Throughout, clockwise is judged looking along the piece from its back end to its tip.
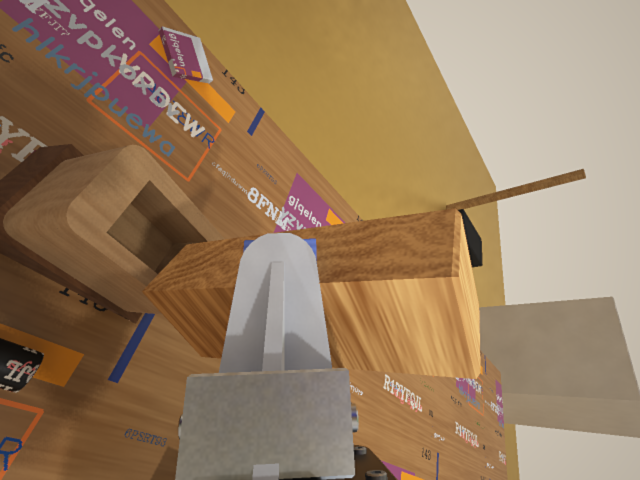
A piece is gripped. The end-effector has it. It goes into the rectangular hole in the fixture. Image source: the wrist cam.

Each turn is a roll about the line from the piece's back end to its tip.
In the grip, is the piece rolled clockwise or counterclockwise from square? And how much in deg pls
clockwise, 28 deg
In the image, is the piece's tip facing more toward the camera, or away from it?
away
